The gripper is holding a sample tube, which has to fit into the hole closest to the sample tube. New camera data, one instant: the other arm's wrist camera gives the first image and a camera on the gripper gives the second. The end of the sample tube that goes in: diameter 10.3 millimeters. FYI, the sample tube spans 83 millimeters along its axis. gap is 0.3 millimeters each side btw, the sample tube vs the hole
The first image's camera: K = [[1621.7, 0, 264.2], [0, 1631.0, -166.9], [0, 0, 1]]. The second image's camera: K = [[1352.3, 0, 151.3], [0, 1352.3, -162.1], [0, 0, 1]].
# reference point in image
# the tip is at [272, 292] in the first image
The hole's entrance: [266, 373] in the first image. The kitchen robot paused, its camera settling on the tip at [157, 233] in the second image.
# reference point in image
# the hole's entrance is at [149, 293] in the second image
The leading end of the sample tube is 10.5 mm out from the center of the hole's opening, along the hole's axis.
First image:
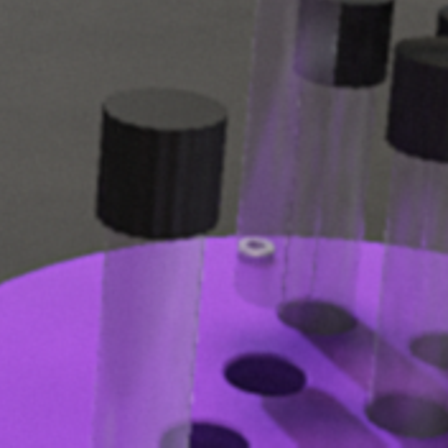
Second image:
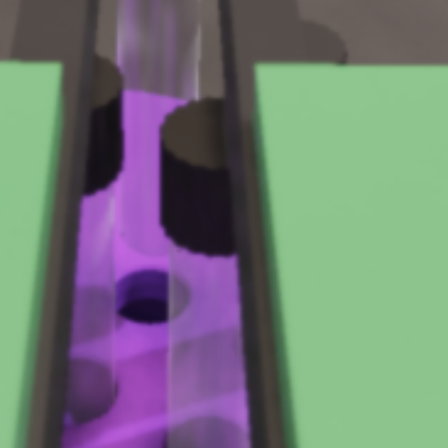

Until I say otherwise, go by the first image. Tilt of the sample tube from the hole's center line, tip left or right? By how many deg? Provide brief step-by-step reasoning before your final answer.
Tip at [272, 292]
30 mm back along its center line: [292, 65]
If it were straight, that would be at [292, 65]
The difference has a component of 0.0 px left
At about 8.01 px/mm, that's 0.0 / 8.01 = 0.0 mm
Its top leans asin(0.0 / 30) = 0° that way
So: 0 deg

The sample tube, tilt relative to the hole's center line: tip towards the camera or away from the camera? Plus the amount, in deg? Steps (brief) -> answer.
If it were straight, the sample tube would be seen about 65° from end-on
It's seen about 65° from end-on
Its top leans 65 - 65 = 0°
So: 0 deg

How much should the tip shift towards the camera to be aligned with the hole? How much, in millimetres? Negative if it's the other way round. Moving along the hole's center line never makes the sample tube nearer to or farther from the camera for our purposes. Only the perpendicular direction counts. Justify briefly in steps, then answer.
The first image: tip at [272, 292], hole at [266, 373]
The second image: tip at [157, 233], hole at [149, 293]
Let g be the gap along the axis, d the offset away from the first image's camera, and s the offset to the right in the first image
s ≈ -0.1 mm
In the first image it looks 9.8 mm out along the axis: 0.89 g + 0.46 d = 9.8
In the second image it looks 1.0 mm across the axis (right is positive): 0.98 d - 0.18 s = 1.0
Solving: g = 10.5 mm, d = 1.0 mm
So: +1.0
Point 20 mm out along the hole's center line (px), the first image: [279, 225]
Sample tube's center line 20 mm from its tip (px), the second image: [158, 110]
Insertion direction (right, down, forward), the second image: [0.00, 0.91, 0.41]
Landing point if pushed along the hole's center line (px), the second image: [156, 294]
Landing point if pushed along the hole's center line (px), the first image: [265, 369]
